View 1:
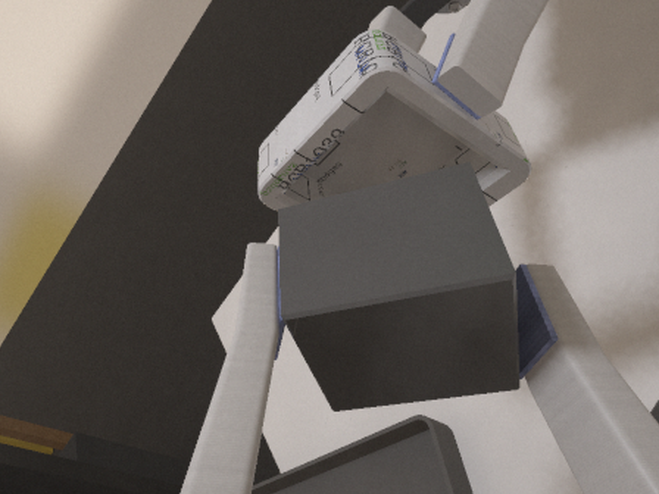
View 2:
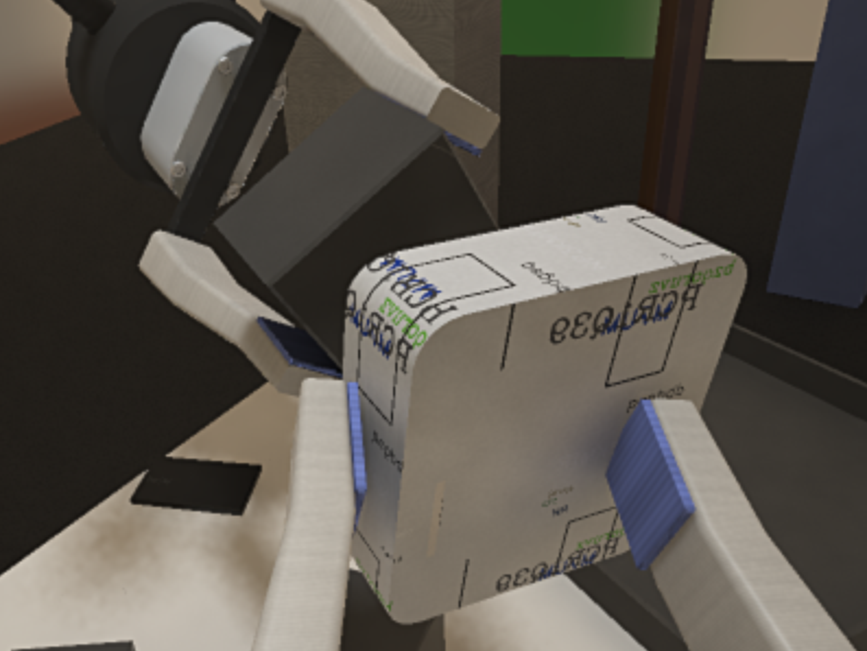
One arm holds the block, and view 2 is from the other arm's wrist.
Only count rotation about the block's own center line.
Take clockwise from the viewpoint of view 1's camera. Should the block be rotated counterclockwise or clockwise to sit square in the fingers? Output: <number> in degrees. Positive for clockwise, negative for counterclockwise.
+25
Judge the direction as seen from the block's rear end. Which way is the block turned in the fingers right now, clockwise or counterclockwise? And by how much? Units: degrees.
counterclockwise, 25°
